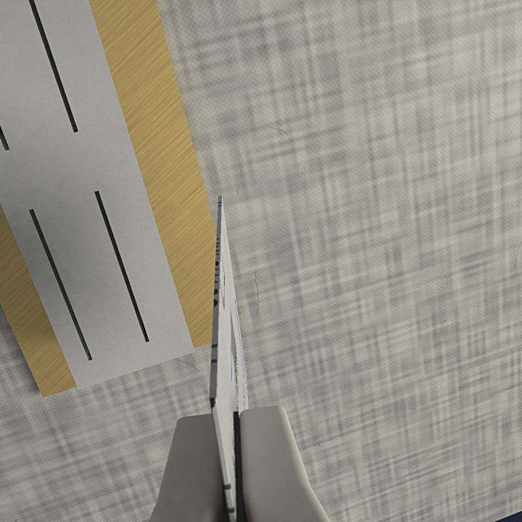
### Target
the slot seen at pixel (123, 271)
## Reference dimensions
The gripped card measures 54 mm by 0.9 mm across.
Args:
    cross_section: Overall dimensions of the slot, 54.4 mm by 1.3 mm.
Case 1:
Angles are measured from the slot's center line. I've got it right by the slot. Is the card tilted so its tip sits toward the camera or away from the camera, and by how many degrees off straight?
Tip away from the camera, 4°
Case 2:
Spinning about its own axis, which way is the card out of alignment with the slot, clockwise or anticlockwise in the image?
It's out clockwise.
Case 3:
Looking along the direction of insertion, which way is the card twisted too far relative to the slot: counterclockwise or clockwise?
clockwise
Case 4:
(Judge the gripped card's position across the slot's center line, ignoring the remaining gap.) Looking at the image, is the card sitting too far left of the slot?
No
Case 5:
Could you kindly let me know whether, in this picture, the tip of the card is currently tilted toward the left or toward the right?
The tip is tilted toward the right.
